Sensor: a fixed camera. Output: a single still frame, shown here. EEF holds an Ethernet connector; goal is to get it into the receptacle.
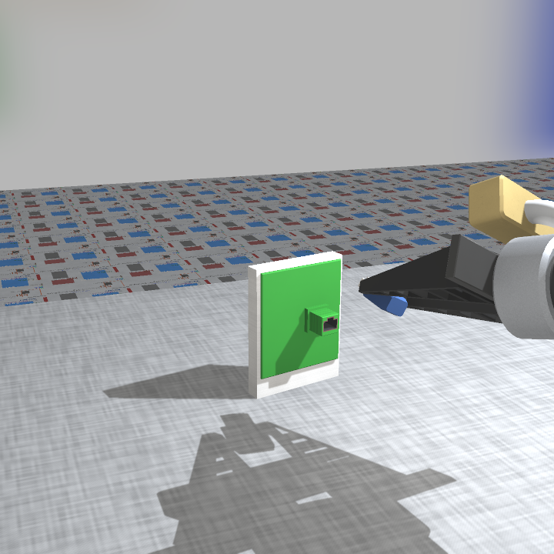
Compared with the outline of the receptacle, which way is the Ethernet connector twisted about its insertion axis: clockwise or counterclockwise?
It's twisted clockwise.

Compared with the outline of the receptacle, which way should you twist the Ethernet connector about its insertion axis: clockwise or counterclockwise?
Twist it counterclockwise.
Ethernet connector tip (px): (366, 284)

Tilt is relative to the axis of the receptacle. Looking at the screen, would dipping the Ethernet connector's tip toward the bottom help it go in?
Yes

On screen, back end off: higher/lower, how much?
Lower, 8°

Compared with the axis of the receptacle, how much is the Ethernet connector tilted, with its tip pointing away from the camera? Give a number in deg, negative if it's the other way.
13

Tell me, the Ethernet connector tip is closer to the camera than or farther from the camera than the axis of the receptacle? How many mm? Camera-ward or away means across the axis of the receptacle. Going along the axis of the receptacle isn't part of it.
closer, 19 mm

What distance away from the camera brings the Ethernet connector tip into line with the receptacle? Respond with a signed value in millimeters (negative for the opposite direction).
19
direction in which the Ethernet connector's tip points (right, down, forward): [-0.31, -0.29, 0.90]
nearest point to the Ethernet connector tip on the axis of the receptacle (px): (362, 340)
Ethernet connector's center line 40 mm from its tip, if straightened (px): (405, 300)
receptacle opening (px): (330, 325)
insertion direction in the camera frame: [-0.55, -0.25, 0.80]

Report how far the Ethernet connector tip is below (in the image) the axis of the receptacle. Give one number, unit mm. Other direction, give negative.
-38
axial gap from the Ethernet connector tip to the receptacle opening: 38 mm
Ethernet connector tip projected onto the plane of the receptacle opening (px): (333, 271)
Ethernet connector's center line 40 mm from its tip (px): (391, 302)
